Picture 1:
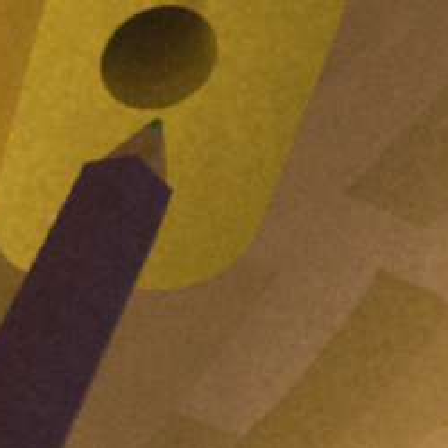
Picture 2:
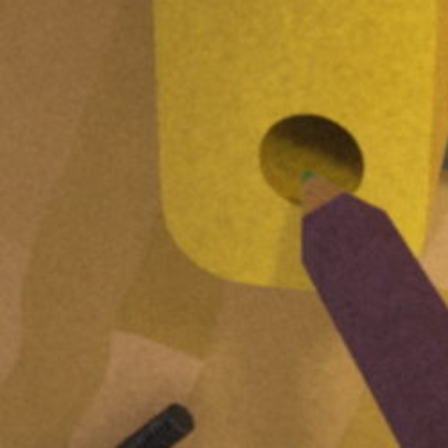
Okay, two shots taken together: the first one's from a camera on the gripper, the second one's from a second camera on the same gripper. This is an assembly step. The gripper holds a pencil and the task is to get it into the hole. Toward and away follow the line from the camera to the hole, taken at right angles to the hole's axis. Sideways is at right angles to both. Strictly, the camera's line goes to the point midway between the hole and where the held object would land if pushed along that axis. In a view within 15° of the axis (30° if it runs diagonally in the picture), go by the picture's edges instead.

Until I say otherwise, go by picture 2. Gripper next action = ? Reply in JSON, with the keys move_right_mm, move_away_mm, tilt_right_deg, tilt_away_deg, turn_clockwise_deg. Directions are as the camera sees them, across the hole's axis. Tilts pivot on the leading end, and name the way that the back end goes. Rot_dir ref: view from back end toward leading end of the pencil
{"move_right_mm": 0.0, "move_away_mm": 2.7, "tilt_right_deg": -21, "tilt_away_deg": 10, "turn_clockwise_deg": 0}
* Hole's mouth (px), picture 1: (158, 58)
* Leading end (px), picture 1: (157, 122)
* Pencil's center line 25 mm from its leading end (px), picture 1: (90, 264)
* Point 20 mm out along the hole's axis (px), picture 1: (203, 170)
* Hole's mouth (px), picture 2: (311, 162)
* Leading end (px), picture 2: (307, 174)
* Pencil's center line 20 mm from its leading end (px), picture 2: (360, 265)
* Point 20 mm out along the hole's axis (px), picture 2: (275, 257)
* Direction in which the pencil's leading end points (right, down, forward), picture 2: [-0.38, -0.52, 0.77]
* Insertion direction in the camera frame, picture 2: [0.02, -0.57, 0.82]
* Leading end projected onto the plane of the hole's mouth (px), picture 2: (319, 140)
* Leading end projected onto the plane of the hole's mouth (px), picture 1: (142, 82)
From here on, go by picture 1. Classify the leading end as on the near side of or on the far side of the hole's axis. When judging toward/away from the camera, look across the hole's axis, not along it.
Far side
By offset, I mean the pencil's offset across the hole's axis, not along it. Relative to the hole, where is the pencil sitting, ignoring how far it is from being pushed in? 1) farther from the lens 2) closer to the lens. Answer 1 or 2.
1
